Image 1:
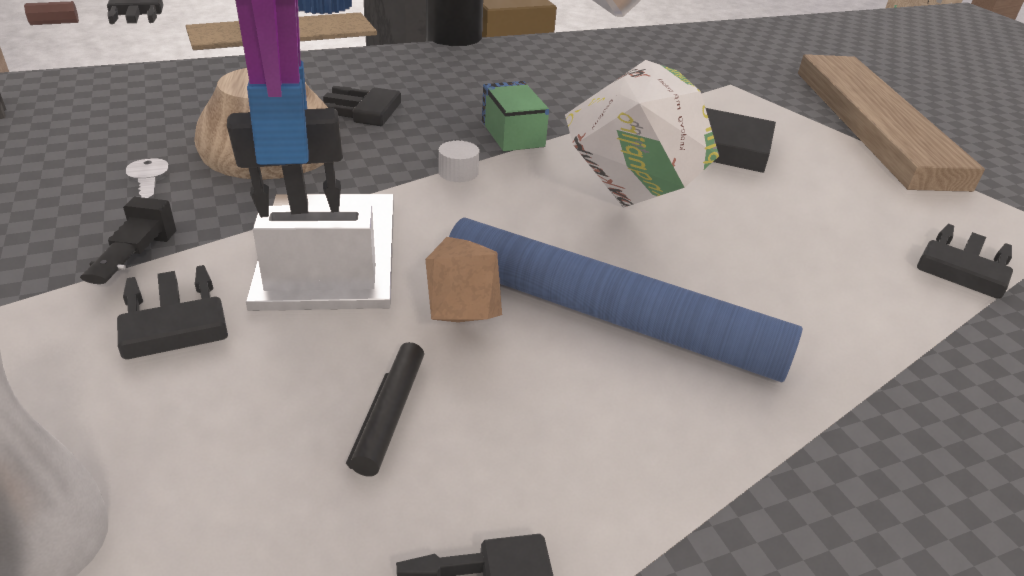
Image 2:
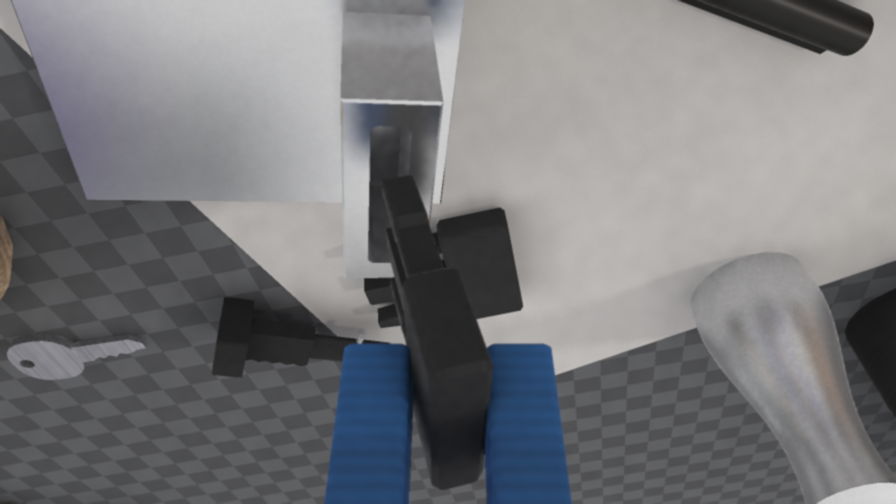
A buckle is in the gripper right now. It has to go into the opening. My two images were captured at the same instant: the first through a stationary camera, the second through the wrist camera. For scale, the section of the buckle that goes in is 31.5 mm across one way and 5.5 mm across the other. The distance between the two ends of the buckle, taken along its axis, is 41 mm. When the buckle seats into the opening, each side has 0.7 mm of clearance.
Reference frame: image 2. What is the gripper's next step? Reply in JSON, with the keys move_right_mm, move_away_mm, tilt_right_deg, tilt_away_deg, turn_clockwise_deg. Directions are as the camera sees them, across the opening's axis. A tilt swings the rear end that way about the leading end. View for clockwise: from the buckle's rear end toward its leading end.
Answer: {"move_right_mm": -2.0, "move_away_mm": -4.7, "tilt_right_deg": -9, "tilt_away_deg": -1, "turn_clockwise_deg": 6}
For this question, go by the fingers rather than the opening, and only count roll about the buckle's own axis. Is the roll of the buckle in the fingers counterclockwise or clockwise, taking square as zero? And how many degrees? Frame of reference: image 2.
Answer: 0 degrees
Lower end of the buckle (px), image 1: (300, 209)
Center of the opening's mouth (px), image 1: (314, 216)
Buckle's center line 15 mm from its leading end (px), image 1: (294, 177)
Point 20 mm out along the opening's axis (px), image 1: (308, 169)
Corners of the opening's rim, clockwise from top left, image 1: (270, 211), (359, 211), (358, 221), (267, 221)
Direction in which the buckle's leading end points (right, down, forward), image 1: [-0.07, 0.68, 0.73]
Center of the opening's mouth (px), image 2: (387, 201)
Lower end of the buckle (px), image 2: (401, 235)
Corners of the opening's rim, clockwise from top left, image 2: (370, 125), (412, 127), (402, 263), (367, 263)
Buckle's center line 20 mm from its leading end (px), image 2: (426, 323)
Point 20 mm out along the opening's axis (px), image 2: (391, 285)
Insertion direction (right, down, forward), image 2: [-0.09, -0.72, 0.68]
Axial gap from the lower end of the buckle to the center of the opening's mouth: 4 mm
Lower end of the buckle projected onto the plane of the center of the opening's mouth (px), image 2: (400, 219)
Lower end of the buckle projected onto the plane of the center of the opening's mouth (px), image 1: (301, 219)
